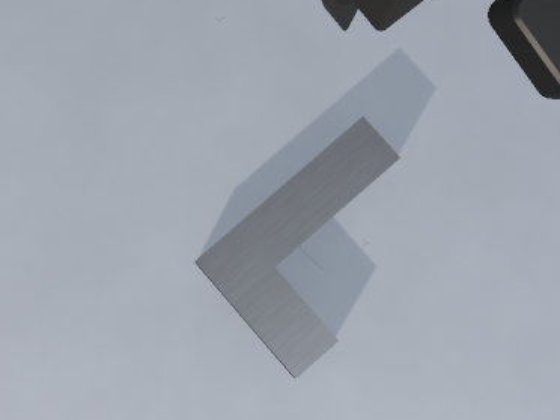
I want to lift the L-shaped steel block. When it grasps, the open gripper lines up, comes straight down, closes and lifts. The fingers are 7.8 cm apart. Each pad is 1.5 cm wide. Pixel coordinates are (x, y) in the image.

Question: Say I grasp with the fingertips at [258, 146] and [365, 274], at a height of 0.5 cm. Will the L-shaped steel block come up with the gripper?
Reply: Yes
